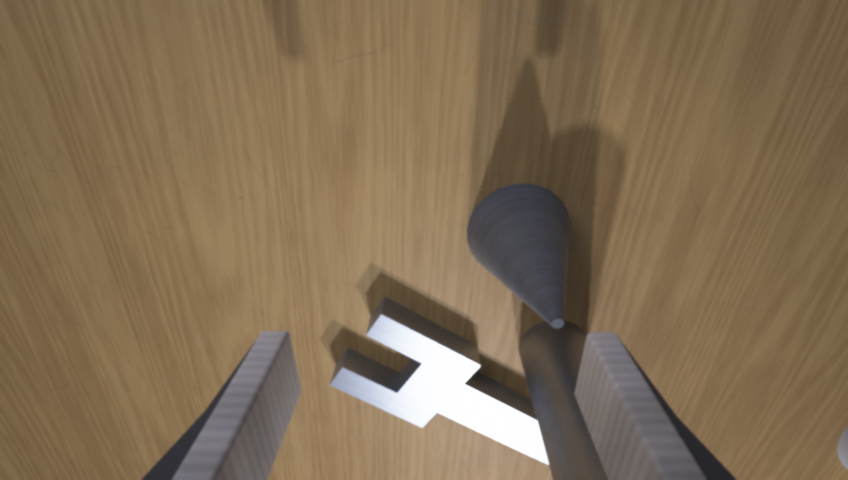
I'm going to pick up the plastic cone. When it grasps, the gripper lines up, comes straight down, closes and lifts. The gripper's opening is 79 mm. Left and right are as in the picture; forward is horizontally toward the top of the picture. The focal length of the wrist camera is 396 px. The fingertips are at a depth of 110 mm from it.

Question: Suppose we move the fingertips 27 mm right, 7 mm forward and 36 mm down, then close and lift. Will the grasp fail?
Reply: No

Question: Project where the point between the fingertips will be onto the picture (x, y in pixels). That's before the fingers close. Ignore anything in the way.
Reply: (513, 275)

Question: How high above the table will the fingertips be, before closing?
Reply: 44 mm
